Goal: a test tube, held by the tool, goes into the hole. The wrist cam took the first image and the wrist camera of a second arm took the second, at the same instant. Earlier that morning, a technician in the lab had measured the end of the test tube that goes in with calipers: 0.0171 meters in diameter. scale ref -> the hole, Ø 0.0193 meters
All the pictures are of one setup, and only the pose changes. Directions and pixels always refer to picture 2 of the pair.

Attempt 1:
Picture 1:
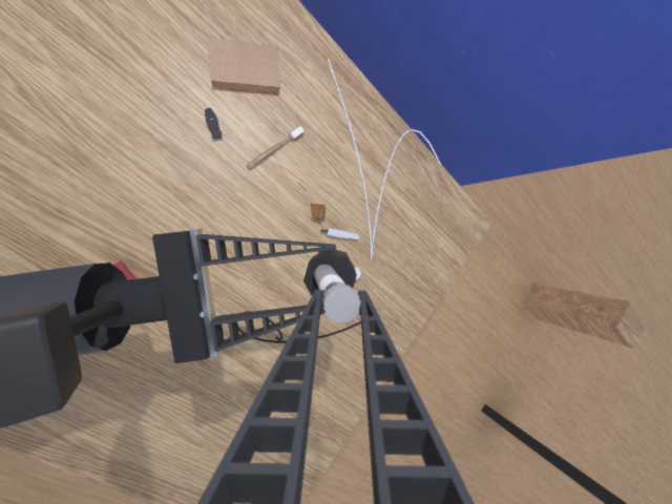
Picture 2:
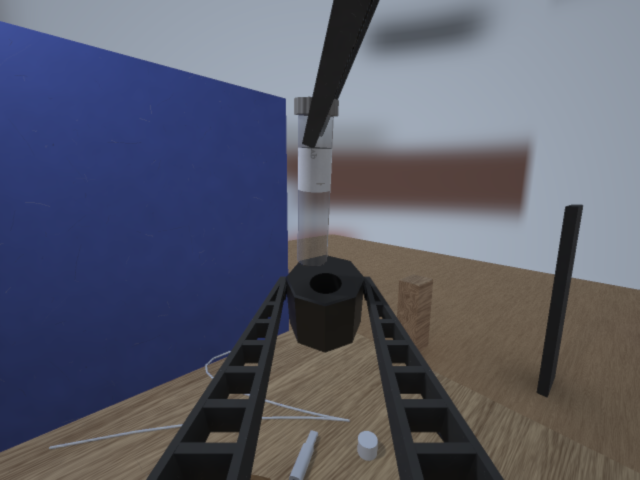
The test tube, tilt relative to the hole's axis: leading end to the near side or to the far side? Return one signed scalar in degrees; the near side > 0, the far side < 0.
10
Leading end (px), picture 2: (312, 261)
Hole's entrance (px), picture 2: (325, 282)
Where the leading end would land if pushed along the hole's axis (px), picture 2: (312, 279)

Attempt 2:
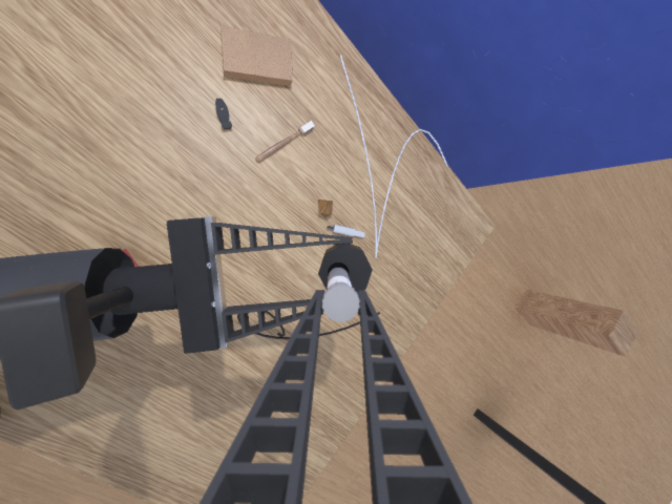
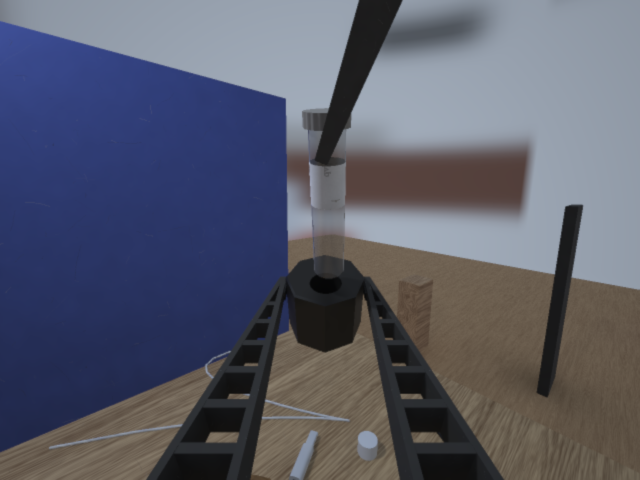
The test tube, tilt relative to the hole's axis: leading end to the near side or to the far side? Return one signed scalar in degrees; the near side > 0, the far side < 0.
1
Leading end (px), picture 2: (329, 270)
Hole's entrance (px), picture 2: (325, 282)
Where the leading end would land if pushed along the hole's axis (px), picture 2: (328, 283)

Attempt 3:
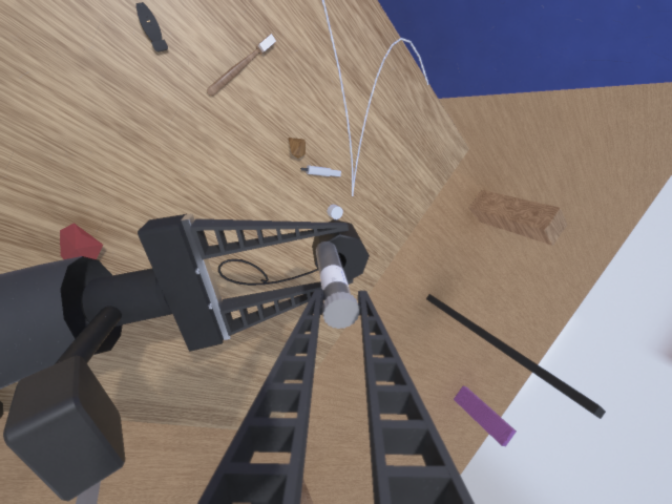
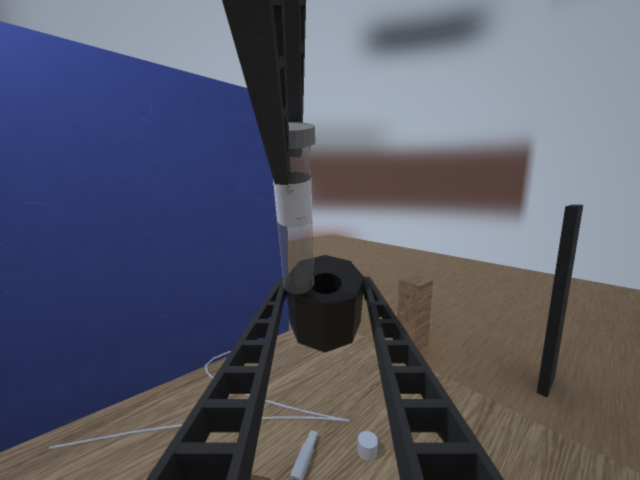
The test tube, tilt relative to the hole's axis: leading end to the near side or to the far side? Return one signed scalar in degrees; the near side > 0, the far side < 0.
0
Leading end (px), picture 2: (298, 284)
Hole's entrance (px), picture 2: (325, 282)
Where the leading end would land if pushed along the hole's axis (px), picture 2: (299, 291)

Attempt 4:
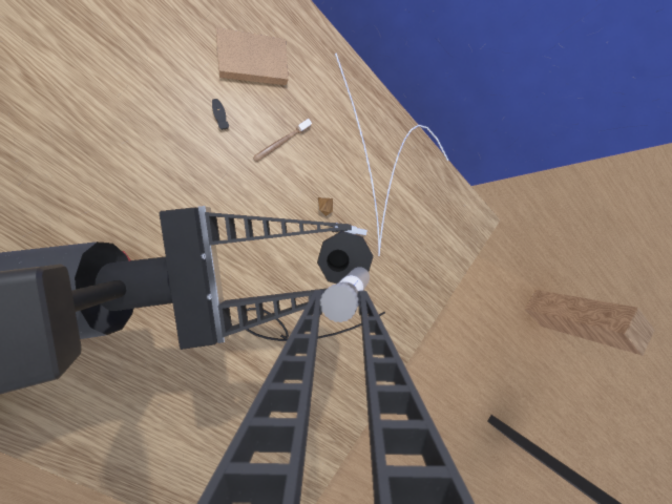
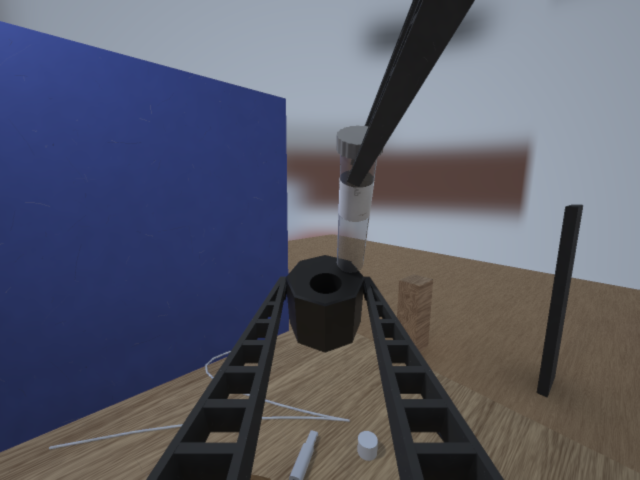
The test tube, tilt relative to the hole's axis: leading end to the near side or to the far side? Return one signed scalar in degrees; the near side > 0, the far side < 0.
-12
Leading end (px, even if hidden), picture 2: (349, 263)
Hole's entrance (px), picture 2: (325, 282)
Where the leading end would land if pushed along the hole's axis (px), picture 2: (349, 265)
